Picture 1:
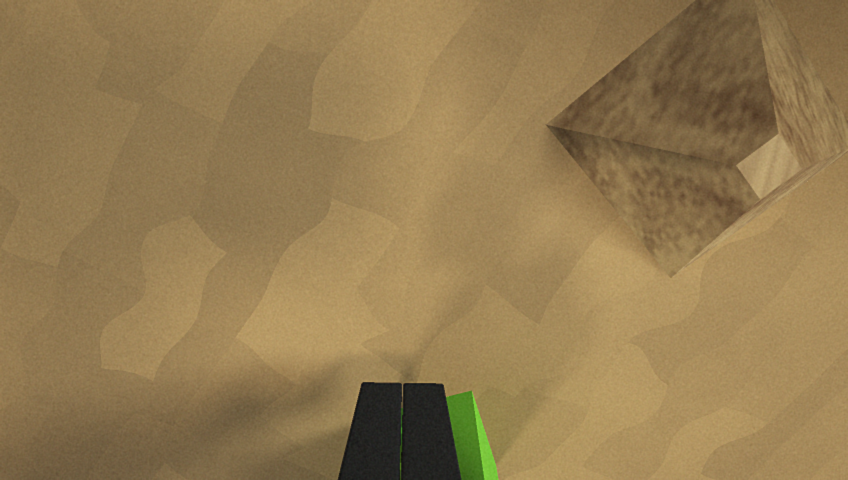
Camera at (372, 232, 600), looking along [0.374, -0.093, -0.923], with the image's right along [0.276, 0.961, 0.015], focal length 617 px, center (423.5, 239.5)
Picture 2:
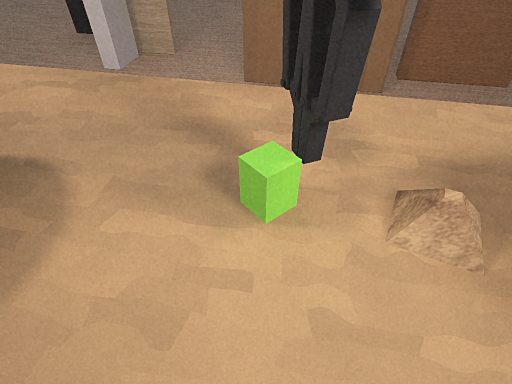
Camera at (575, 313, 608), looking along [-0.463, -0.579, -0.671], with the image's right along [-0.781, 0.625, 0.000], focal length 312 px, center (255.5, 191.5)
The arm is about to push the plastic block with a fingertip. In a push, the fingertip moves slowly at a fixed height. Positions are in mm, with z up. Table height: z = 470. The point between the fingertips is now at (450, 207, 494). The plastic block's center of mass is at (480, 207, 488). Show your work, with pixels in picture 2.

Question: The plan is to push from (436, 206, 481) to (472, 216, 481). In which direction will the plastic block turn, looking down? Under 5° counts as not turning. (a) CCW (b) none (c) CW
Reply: Center of mass: (269, 182)
Path: (316, 162) to (287, 192)
Looking along the push, its line passes 10 mm left of the center of mass.
Pushing on the left turns it clockwise.
Answer: c
